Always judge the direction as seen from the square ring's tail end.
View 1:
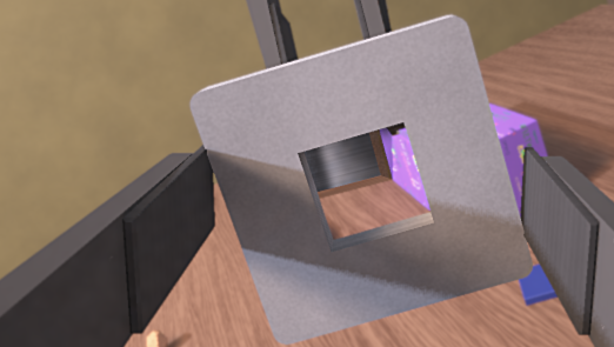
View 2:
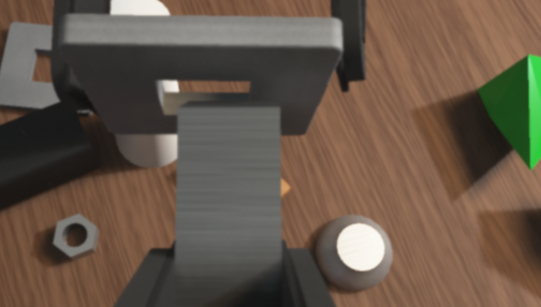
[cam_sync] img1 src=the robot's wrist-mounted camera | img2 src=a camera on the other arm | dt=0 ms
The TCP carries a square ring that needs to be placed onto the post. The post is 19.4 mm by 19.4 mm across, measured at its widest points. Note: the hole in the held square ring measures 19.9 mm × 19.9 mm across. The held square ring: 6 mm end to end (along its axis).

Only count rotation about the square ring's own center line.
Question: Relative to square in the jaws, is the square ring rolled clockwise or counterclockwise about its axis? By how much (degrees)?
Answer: counterclockwise, 17°
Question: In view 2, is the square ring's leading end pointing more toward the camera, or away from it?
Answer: toward
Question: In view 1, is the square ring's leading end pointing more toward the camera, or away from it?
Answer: away
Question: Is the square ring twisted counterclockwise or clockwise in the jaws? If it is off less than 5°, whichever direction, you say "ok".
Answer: counterclockwise
